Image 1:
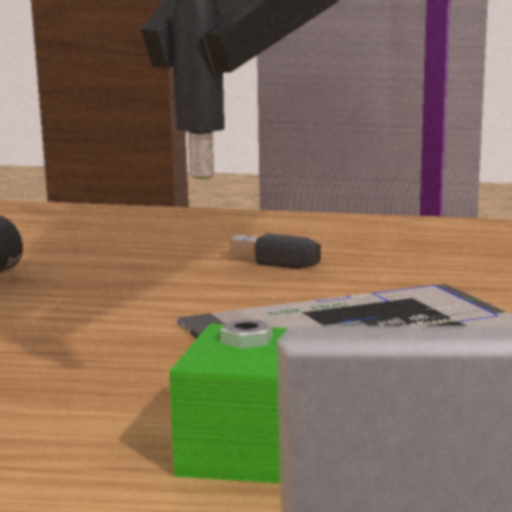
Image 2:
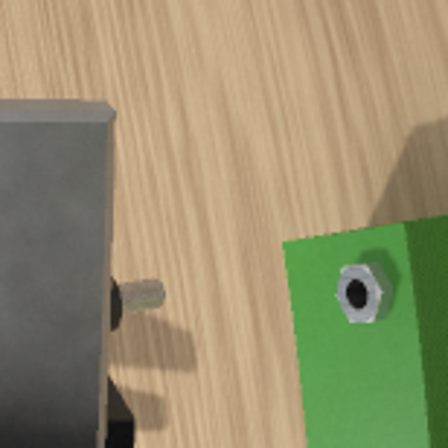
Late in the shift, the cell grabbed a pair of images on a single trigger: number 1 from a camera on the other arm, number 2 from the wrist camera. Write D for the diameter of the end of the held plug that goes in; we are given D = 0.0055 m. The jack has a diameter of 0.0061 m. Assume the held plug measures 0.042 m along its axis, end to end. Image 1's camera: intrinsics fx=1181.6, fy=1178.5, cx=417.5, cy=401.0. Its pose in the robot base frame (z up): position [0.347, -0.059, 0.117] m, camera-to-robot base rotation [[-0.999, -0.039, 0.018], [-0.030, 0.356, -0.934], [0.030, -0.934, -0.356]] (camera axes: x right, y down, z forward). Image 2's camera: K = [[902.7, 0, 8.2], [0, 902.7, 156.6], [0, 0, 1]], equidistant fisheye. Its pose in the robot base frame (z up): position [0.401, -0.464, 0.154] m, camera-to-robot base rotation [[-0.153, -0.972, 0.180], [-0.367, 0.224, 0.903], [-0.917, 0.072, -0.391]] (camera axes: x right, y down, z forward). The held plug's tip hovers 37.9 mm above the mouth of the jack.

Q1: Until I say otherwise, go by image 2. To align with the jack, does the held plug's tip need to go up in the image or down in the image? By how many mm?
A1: Down, 7.6 mm
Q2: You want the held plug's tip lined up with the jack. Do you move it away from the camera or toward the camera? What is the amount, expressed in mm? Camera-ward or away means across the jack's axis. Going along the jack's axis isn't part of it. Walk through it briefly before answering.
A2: Image 2: tip at (159, 292), jack at (357, 294)
Image 1: tip at (202, 178), jack at (246, 325)
Let g be the gap along the axis, d the offset away from image 2's camera, and s the offset downward in image 2
s ≈ -7.6 mm
In image 2 it looks 34.6 mm out along the axis: 0.72 g + 0.69 d + 0.02 s = 34.6
In image 1 it looks 33.4 mm out along the axis: 0.95 g - 0.29 d - 0.04 s = 33.4
Solving: g = 38.1 mm, d = 10.6 mm
=> Toward, 10.6 mm
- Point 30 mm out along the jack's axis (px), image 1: (243, 204)
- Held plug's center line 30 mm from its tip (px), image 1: (197, 39)
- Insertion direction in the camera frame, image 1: [-0.03, 0.93, 0.36]
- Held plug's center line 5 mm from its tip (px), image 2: (136, 296)
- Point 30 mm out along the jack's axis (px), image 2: (236, 321)
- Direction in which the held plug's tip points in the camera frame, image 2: [0.92, -0.07, 0.39]
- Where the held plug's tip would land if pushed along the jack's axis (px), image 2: (314, 264)
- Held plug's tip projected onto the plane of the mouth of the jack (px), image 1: (207, 338)
